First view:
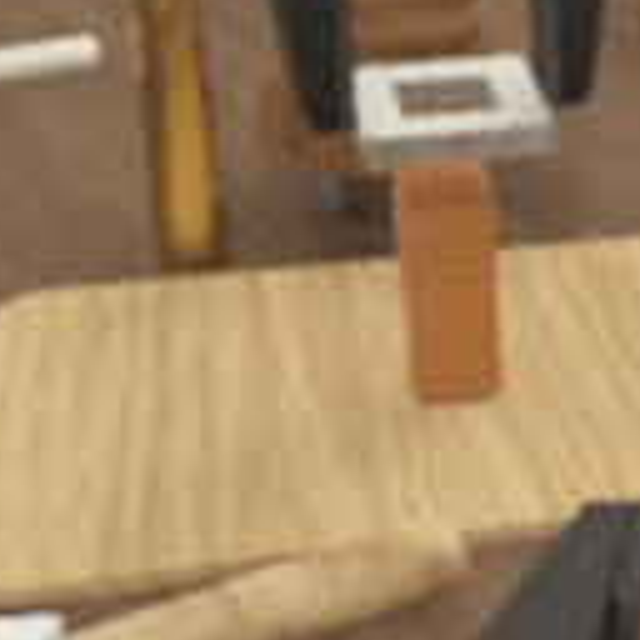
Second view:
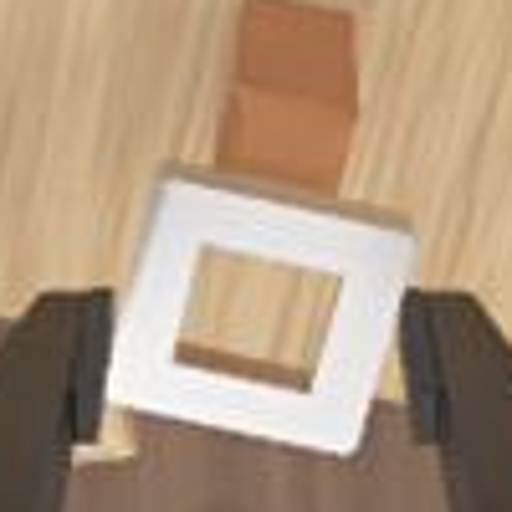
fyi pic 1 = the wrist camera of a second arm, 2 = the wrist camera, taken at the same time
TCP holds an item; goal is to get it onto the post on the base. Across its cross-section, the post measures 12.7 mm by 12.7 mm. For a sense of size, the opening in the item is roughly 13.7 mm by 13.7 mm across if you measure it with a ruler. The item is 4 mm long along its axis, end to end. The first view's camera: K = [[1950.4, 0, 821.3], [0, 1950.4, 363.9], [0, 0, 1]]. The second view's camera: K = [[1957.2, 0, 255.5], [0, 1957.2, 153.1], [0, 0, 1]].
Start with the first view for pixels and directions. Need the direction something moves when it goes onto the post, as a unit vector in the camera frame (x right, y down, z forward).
[-0.03, 0.90, 0.43]

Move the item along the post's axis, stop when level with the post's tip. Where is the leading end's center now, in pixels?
(452, 190)

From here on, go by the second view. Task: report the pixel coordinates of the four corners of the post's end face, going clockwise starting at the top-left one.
(247, 116), (335, 135), (314, 216), (227, 196)

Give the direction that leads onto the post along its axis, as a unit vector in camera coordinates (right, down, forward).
[0.03, -0.38, 0.93]

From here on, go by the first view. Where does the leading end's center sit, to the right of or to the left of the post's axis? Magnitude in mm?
right, 1 mm

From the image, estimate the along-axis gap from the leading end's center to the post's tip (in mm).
9 mm

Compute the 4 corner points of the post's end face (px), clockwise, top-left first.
(406, 160), (467, 155), (476, 175), (414, 180)

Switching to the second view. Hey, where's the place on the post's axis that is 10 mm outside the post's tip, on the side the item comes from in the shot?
(279, 208)

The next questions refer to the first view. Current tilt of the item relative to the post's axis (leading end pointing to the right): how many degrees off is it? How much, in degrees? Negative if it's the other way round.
0

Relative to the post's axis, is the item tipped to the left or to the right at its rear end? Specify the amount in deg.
0 degrees

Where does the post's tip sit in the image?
(441, 167)

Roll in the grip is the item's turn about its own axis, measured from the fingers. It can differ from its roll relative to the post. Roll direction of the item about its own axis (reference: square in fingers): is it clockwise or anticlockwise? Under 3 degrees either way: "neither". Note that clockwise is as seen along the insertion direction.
clockwise

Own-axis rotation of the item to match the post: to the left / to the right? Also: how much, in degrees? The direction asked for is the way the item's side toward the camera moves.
0 degrees

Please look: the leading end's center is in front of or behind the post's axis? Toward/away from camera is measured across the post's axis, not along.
in front

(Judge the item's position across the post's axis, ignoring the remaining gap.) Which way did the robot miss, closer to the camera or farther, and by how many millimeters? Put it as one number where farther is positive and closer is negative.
-9 mm

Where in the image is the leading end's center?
(448, 126)

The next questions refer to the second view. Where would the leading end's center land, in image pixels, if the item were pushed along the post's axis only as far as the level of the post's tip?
(261, 253)

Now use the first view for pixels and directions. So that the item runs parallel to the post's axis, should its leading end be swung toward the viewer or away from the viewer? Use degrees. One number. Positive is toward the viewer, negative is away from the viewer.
+5

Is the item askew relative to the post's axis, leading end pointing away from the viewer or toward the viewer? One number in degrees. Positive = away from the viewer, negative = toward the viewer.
+5

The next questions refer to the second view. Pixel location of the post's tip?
(281, 166)

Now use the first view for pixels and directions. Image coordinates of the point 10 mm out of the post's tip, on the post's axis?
(437, 100)

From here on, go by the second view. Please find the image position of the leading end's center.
(258, 295)

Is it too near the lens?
No
